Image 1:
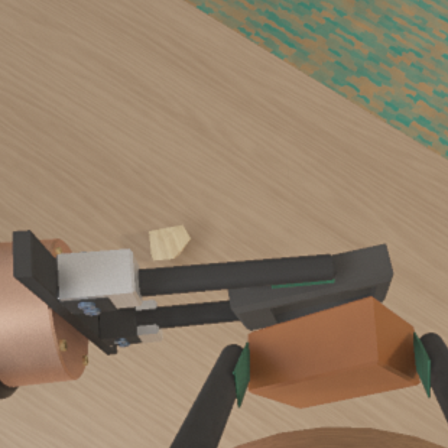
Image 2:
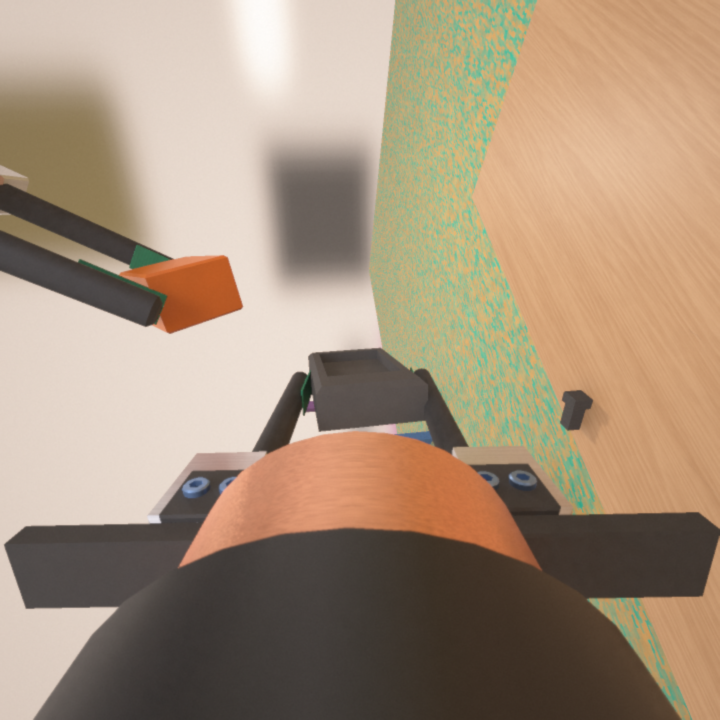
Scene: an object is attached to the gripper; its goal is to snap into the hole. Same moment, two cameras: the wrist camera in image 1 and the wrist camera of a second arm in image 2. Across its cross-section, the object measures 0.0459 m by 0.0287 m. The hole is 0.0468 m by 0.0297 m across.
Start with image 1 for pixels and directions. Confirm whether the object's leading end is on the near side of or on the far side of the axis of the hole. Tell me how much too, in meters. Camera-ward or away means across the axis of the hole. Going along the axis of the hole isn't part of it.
near side, 0.068 m

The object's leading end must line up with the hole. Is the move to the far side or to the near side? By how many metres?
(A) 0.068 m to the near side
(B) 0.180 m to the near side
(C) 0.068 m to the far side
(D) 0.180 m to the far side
C

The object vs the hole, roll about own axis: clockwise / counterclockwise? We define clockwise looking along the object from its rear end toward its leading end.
counterclockwise

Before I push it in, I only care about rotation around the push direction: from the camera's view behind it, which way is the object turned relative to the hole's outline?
Counterclockwise

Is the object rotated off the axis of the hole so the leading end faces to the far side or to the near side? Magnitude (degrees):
far side, 10.4°

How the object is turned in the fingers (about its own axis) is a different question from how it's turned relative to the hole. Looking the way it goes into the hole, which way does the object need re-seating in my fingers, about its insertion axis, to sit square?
Clockwise

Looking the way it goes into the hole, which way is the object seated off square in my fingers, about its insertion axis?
Counterclockwise

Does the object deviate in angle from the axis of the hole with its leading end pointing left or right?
right

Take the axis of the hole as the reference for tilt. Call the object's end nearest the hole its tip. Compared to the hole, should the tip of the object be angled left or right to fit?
Left.
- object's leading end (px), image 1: x=330, y=327
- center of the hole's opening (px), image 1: x=324, y=305
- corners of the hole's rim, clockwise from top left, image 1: x=269, y=308, x=376, y=285, x=372, y=303, x=276, y=323
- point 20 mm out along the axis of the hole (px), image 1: x=333, y=348
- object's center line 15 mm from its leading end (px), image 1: x=333, y=371
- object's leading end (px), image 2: x=188, y=315
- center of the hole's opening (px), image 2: x=355, y=361
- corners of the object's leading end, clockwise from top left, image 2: x=141, y=320, x=201, y=301, x=240, y=309, x=170, y=334
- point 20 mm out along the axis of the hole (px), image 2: x=353, y=316
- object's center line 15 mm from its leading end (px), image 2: x=174, y=278
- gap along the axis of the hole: 0.025 m
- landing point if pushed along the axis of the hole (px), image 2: x=196, y=374
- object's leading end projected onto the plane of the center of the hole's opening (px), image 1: x=314, y=257

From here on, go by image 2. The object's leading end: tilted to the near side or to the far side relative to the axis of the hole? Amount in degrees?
far side, 8.8°

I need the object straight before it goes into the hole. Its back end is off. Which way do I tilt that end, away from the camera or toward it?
Away from the camera.
